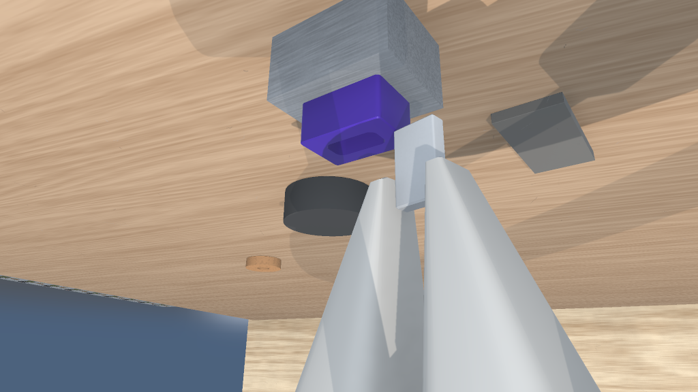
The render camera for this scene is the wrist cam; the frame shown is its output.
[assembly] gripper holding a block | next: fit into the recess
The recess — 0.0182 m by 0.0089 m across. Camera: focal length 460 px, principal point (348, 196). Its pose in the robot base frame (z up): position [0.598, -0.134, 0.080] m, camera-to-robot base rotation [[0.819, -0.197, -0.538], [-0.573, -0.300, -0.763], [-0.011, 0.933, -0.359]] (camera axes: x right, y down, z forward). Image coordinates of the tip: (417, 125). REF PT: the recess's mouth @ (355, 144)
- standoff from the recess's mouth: 0.1 mm
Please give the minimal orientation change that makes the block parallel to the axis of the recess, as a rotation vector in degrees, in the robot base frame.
[0, 0, 0]
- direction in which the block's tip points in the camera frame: [0.01, -0.93, 0.36]
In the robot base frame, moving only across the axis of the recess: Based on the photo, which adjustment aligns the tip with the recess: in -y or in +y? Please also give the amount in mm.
-y, 0.2 mm
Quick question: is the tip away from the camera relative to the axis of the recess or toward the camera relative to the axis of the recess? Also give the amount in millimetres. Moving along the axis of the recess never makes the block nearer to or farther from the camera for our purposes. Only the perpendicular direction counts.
toward, 11.1 mm
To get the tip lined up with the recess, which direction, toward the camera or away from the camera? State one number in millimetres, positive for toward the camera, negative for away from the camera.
-11.1
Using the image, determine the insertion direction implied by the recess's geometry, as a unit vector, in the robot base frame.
[0.00, 0.00, -1.00]
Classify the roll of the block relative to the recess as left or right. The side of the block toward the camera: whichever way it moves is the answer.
left
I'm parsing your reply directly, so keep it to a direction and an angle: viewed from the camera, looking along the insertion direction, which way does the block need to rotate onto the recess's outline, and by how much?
clockwise 11.6°
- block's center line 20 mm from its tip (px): (420, 189)
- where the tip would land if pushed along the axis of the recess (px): (417, 124)
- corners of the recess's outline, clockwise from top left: (324, 146), (372, 130), (387, 142), (340, 156)
